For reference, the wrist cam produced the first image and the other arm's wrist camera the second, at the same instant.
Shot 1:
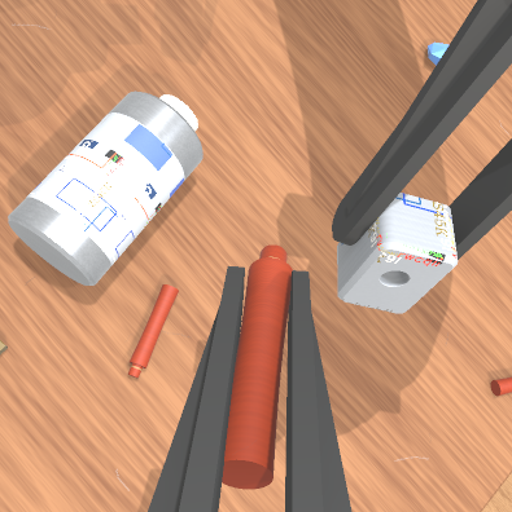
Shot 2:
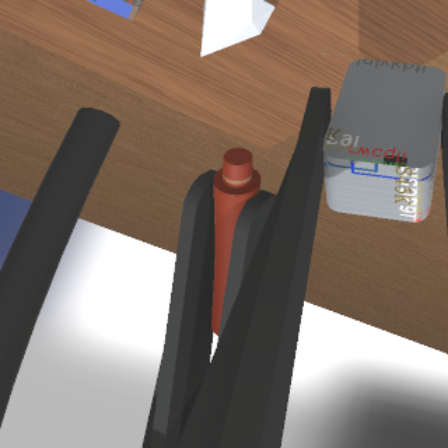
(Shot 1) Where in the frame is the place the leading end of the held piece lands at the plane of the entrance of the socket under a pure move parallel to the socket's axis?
[274, 251]

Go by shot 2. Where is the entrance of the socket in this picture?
[379, 173]

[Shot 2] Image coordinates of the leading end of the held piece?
[238, 156]

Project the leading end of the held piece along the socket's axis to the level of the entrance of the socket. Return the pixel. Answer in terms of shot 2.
[237, 153]

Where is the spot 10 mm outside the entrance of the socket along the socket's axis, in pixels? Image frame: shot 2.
[379, 204]

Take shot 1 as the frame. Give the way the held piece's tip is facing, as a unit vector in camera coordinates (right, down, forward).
[0.08, -0.68, 0.73]

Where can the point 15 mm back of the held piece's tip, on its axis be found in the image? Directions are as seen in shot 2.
[236, 210]

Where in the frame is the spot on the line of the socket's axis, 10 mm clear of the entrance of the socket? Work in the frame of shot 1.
[397, 316]

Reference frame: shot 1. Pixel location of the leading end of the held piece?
[273, 254]

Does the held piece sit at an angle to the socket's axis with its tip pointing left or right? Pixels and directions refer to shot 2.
Right

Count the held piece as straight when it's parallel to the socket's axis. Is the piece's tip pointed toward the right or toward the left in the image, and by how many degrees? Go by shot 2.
Toward the right, 9°

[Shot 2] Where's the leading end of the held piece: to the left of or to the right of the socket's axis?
Left

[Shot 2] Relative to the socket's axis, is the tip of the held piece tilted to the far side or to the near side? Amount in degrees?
Far side, 8°

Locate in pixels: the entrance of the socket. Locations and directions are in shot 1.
[394, 279]

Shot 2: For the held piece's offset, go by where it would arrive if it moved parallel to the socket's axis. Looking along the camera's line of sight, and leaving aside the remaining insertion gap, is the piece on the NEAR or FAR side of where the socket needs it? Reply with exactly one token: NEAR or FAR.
FAR

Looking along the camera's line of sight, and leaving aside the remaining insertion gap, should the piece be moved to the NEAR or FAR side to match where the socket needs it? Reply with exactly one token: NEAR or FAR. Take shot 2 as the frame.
NEAR
